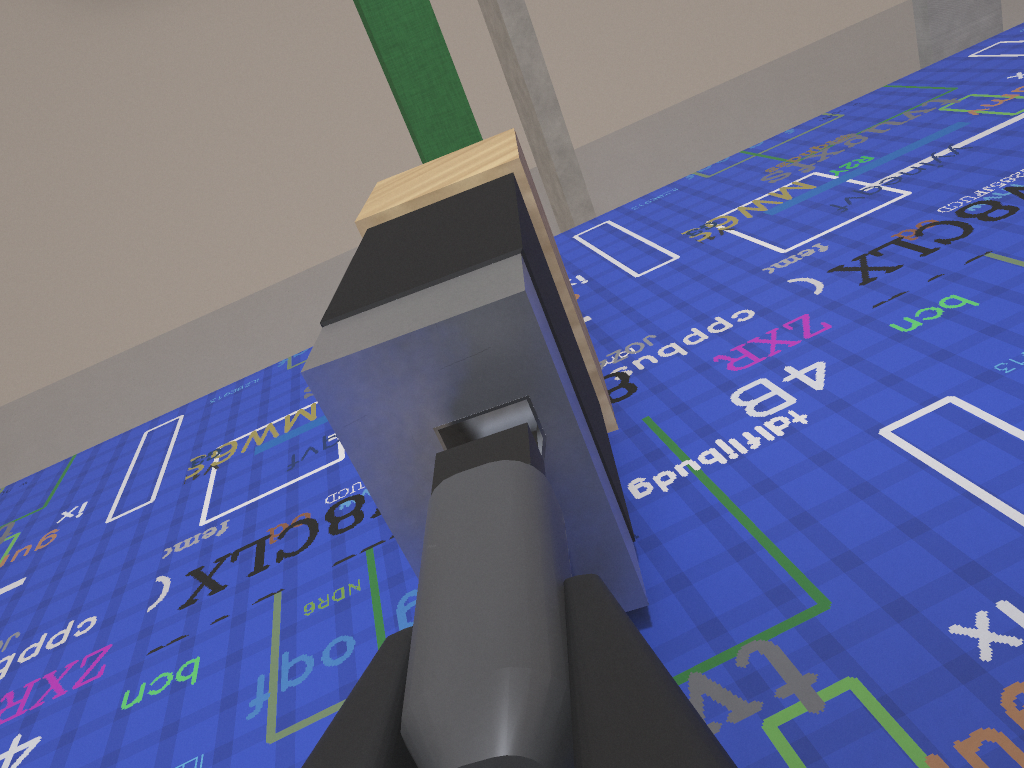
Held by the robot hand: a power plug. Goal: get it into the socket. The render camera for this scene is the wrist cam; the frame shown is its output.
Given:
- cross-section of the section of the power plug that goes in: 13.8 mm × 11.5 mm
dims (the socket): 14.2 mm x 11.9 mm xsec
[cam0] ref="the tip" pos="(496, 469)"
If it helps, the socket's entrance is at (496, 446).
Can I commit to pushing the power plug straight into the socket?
Yes. It's lined up and straight, so push it straight in.
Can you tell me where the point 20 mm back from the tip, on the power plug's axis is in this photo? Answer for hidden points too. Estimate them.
(497, 559)
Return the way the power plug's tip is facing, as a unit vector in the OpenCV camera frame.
[-0.02, -0.45, 0.89]
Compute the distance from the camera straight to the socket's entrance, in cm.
11.7 cm
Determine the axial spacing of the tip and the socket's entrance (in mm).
6.2
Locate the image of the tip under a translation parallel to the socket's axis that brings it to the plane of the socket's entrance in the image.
(495, 446)
